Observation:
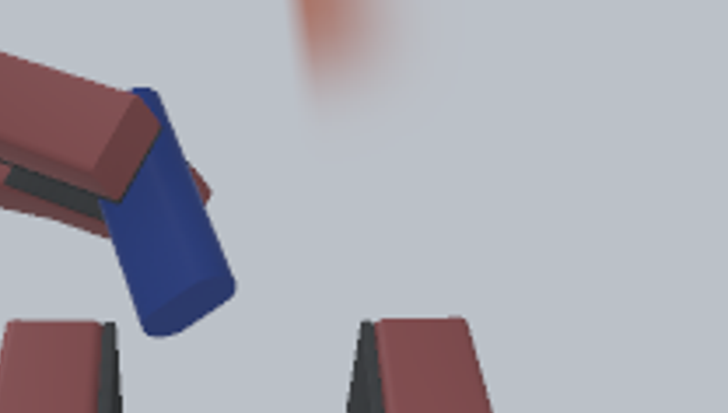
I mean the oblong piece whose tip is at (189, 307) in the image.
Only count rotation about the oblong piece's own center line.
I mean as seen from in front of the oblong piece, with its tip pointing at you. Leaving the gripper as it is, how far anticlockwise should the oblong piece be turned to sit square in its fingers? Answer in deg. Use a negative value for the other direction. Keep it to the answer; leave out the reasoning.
-14
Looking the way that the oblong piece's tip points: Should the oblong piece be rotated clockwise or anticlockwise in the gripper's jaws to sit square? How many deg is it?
Anticlockwise, 14 degrees
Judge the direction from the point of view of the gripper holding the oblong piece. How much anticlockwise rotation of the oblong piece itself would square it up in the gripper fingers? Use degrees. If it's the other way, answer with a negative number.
14
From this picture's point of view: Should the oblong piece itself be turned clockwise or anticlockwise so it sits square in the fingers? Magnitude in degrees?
Clockwise, 14 degrees
